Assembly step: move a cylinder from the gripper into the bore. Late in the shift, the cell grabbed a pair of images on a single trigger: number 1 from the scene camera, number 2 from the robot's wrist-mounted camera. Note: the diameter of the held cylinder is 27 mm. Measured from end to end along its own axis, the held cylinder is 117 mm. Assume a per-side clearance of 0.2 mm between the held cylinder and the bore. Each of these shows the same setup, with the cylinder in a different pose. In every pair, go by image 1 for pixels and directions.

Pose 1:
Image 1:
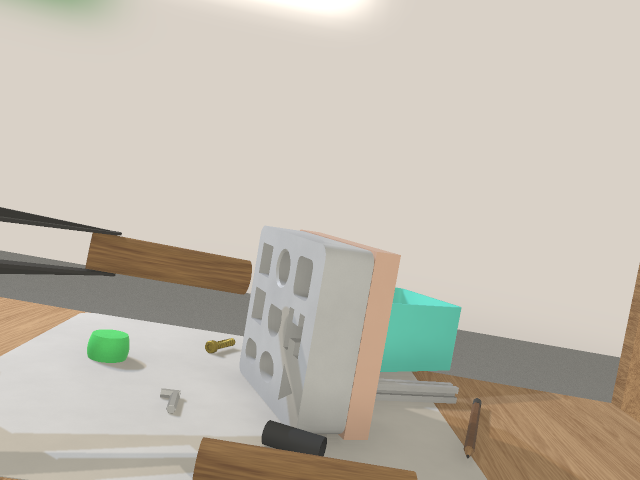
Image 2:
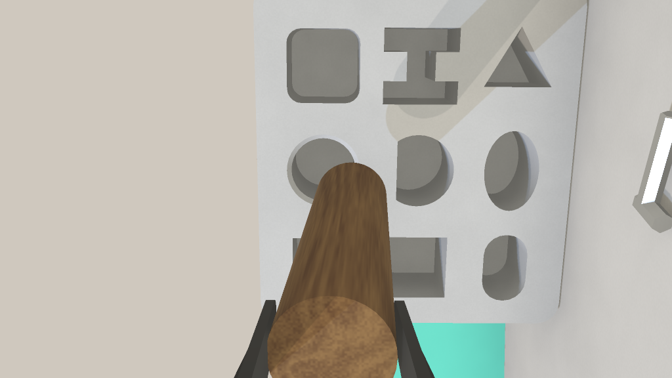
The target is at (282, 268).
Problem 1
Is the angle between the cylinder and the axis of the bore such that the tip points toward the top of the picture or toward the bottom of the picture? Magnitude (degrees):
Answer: Down, 3.6°
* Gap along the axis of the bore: 27.1 mm

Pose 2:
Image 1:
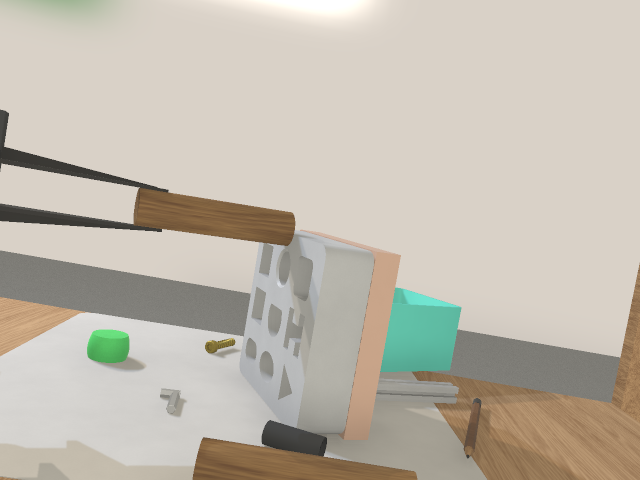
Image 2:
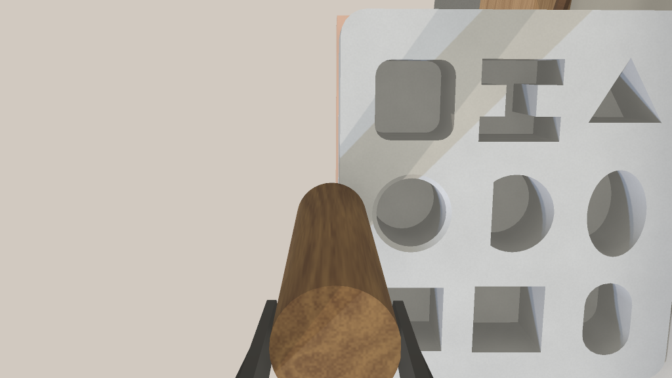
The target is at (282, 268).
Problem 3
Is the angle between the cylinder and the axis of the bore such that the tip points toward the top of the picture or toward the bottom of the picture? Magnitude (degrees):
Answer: 0.0°
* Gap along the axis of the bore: 0.1 mm

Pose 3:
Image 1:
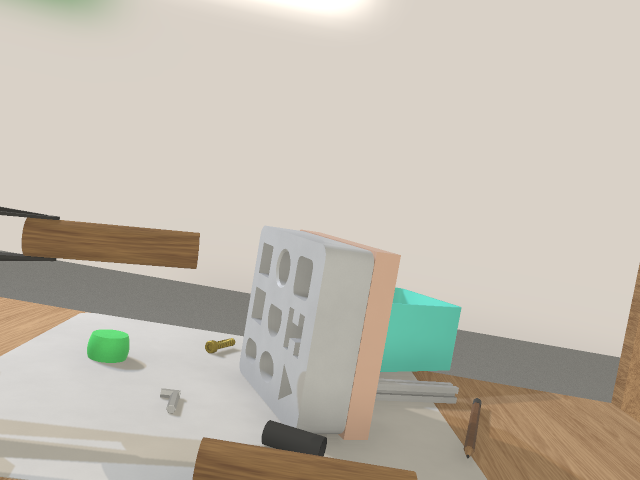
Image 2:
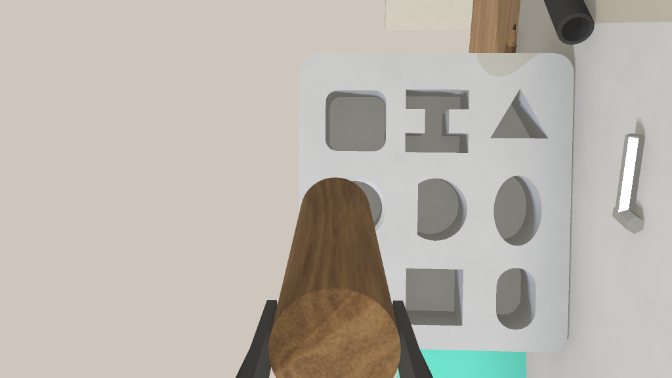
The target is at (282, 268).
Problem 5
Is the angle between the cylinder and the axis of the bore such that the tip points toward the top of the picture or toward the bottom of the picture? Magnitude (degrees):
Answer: Up, 2.2°
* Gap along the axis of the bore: 69.5 mm
